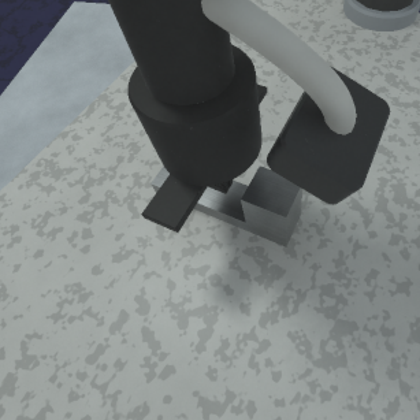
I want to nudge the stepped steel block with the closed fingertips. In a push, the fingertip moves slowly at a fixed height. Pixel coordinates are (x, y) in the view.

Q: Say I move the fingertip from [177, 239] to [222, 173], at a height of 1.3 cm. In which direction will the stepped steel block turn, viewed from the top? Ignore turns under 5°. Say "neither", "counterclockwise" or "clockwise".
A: clockwise
